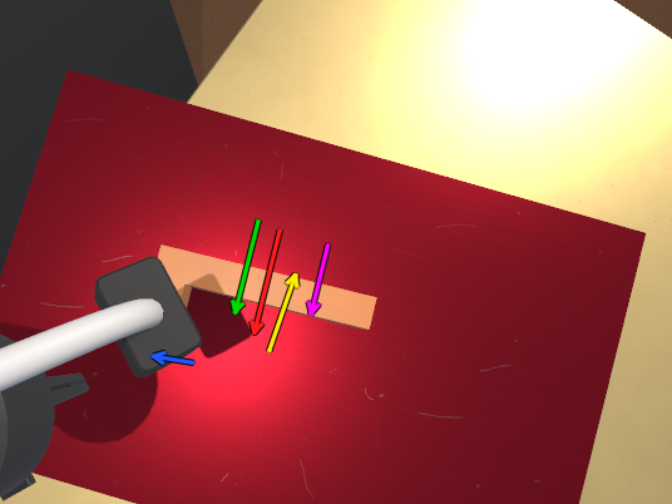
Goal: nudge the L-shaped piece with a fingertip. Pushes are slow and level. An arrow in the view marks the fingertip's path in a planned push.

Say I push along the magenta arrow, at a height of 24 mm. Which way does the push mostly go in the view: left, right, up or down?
down

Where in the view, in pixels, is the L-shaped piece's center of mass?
[238, 296]

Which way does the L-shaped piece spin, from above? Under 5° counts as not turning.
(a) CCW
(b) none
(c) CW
c
